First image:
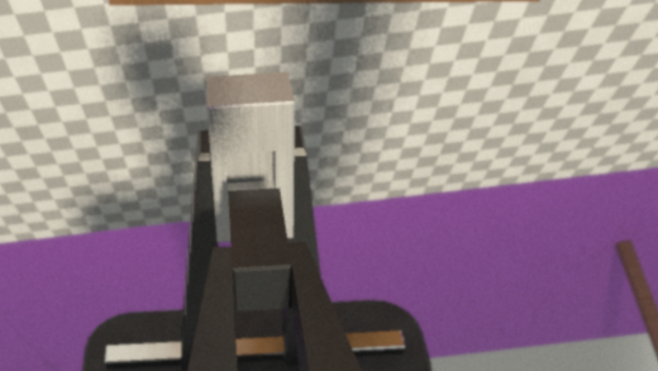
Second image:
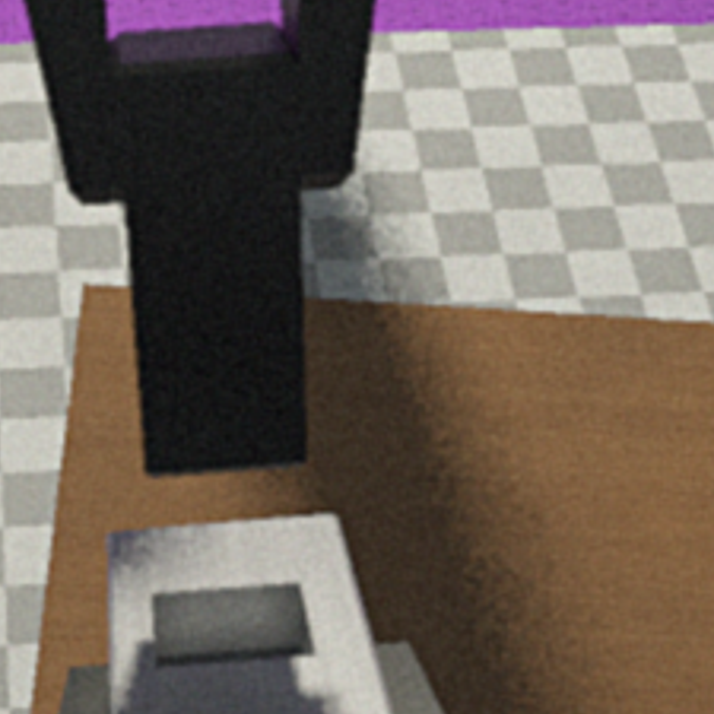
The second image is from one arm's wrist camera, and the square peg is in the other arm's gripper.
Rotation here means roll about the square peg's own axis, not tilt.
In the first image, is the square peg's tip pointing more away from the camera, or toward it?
away
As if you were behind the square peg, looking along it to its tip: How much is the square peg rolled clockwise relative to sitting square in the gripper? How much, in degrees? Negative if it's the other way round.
0
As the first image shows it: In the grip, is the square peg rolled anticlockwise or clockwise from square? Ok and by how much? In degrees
0 deg
